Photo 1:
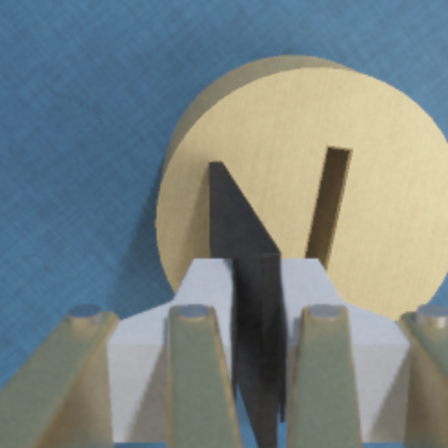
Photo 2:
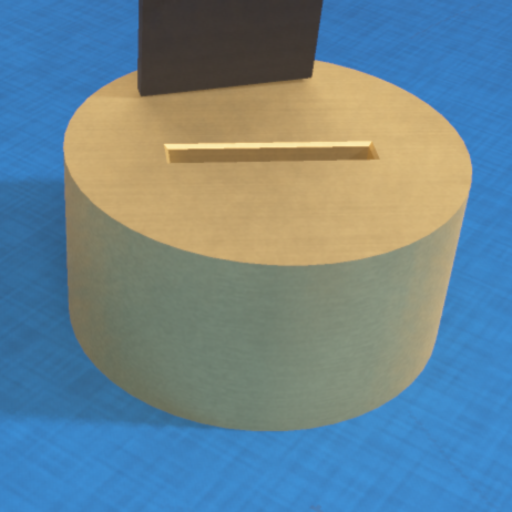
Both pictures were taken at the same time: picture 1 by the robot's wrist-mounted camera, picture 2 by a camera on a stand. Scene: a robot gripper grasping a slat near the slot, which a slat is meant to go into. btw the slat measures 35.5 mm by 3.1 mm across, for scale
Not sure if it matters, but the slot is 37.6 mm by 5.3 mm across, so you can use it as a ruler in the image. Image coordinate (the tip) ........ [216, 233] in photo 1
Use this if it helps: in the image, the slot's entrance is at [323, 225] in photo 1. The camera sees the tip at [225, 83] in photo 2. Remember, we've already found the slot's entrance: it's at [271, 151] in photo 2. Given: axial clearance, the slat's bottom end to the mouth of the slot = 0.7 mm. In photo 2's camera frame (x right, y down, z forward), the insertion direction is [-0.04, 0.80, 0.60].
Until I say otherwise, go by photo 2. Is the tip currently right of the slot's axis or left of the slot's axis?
Left
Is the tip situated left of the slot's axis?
Yes
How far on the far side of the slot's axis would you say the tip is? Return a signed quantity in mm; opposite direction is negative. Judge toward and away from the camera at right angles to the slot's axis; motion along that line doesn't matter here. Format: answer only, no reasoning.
24.0
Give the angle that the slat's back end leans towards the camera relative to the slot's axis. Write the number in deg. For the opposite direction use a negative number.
7
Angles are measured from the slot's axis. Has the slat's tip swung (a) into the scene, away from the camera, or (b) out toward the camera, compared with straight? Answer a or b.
a
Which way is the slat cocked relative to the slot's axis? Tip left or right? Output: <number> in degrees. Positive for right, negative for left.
-1
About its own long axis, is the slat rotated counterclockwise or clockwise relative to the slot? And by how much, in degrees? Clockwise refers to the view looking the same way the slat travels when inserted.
9° counterclockwise
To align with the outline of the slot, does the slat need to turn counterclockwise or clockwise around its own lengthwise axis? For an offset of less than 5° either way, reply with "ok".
Clockwise
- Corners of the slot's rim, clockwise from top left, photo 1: [328, 147], [350, 151], [318, 297], [298, 294]
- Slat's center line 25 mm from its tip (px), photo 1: [235, 277]
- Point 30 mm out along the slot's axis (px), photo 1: [353, 274]
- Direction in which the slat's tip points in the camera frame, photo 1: [-0.20, -0.31, 0.93]
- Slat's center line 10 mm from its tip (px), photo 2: [229, 40]
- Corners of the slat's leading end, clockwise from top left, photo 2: [137, 88], [306, 69], [311, 78], [140, 97]
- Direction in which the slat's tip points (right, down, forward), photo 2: [-0.05, 0.72, 0.69]
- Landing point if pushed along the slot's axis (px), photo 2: [225, 86]
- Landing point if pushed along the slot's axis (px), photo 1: [215, 232]
